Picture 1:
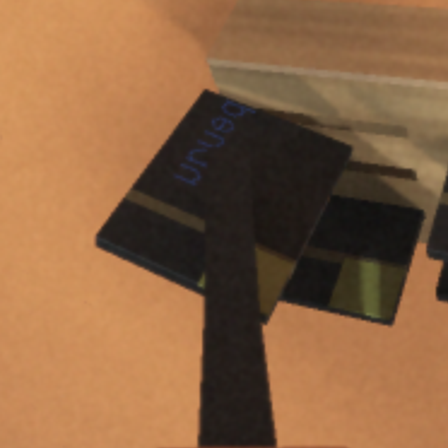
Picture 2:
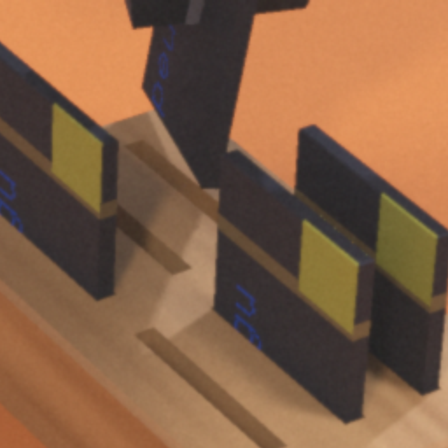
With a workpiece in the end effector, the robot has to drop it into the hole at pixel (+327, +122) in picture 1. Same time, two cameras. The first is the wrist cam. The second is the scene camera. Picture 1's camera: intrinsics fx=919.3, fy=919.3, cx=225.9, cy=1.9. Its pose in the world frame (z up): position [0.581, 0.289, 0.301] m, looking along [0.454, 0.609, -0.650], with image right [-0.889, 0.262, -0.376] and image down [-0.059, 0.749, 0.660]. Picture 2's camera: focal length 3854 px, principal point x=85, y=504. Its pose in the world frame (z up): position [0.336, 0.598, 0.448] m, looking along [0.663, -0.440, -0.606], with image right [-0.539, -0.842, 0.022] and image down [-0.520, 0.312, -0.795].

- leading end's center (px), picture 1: x=277, y=120
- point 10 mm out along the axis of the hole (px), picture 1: x=305, y=174
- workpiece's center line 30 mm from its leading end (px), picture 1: x=185, y=268
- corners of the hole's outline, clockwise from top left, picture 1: x=251, y=107, x=406, y=126, x=408, y=138, x=255, y=118
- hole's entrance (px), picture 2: x=194, y=193
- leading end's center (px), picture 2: x=179, y=138
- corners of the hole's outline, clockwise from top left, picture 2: x=123, y=145, x=143, y=139, x=267, y=242, x=247, y=249
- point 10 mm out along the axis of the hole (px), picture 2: x=197, y=115
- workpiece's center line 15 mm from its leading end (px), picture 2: x=203, y=16
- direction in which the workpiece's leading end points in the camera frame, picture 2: [-0.16, 0.84, 0.52]
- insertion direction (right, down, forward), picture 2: [-0.02, 0.79, 0.61]
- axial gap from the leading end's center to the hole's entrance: 2.8 mm
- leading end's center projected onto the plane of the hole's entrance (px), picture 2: x=178, y=160
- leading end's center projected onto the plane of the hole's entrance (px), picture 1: x=283, y=107
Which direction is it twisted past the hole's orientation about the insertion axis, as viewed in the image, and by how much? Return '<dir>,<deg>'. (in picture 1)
clockwise,18
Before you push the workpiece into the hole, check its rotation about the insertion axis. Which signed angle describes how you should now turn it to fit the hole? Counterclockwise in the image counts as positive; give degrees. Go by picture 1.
+18°
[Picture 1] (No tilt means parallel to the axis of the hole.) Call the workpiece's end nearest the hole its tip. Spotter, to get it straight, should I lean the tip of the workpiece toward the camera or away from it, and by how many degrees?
Toward the camera, 9°
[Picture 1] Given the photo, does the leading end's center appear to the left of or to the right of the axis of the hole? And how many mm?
left, 6.9 mm
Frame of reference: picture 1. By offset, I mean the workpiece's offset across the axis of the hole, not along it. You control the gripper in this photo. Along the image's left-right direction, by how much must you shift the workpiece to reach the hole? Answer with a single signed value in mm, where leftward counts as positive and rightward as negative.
-6.9 mm
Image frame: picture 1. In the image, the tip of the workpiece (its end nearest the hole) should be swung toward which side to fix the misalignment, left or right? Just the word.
left
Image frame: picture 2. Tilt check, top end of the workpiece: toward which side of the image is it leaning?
Right
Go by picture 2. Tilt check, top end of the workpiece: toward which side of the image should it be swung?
Left
